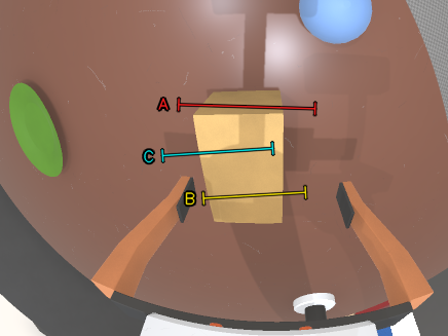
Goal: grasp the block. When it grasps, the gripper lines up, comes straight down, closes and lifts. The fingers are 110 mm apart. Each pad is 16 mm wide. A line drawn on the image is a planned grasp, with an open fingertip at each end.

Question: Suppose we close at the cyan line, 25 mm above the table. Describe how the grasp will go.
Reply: A finger hits the block on the way in.
